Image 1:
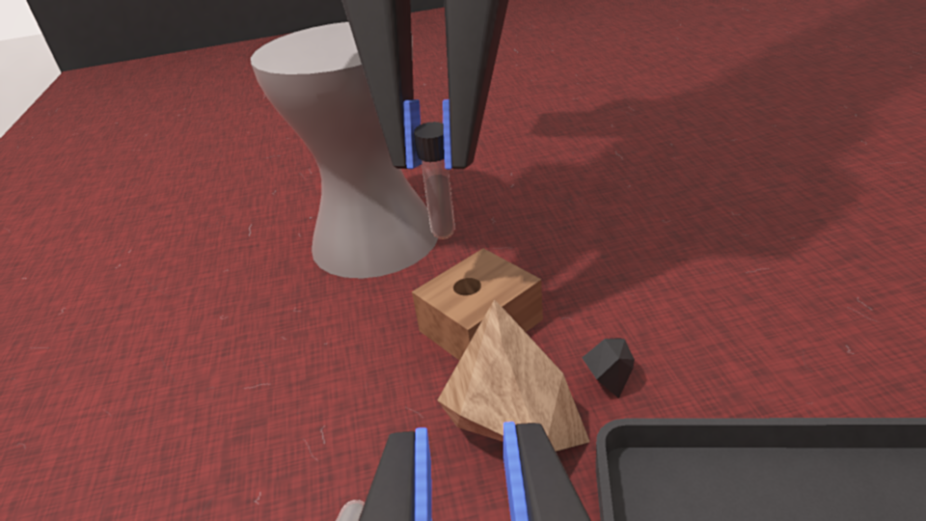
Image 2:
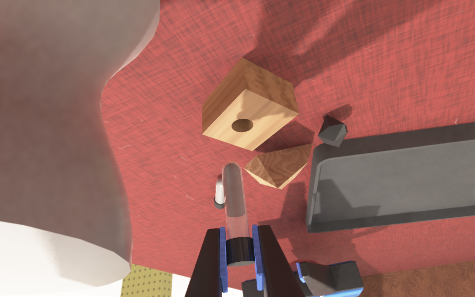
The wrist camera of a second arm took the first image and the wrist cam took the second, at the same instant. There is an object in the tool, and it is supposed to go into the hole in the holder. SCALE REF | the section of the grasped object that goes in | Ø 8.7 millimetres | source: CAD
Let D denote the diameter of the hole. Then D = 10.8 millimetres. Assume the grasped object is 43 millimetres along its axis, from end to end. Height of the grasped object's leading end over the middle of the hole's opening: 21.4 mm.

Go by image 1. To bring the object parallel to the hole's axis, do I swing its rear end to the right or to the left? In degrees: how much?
left, 1 deg

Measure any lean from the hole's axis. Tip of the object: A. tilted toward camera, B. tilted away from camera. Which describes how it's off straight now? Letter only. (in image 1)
B

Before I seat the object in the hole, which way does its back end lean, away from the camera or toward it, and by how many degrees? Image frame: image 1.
Toward the camera, by 4 degrees.

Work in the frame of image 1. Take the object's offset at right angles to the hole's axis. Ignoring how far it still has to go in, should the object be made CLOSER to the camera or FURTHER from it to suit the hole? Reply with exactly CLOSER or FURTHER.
CLOSER

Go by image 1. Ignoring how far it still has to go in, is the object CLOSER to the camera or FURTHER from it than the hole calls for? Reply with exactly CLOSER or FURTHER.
FURTHER
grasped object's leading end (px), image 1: (443, 236)
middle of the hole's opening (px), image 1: (467, 286)
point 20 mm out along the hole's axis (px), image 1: (461, 242)
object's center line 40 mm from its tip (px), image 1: (431, 137)
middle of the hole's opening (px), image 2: (242, 125)
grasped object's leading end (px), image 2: (230, 162)
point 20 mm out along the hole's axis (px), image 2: (245, 160)
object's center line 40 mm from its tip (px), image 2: (240, 256)
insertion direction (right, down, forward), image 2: [-0.06, -0.83, 0.55]
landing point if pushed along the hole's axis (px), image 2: (228, 124)
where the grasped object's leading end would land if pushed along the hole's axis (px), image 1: (450, 283)

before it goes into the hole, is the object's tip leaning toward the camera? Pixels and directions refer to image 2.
yes

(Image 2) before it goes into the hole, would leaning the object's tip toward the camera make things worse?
yes

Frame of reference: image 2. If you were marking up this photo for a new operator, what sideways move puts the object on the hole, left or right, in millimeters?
Right, 6.8 mm

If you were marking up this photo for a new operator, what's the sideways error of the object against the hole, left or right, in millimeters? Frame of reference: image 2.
Left, 6.8 mm

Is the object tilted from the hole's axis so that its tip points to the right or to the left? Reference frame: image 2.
left

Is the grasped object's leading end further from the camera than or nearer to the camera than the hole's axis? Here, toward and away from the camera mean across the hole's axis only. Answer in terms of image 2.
nearer

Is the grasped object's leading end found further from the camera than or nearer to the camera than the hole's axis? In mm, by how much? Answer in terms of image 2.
nearer, 1.7 mm
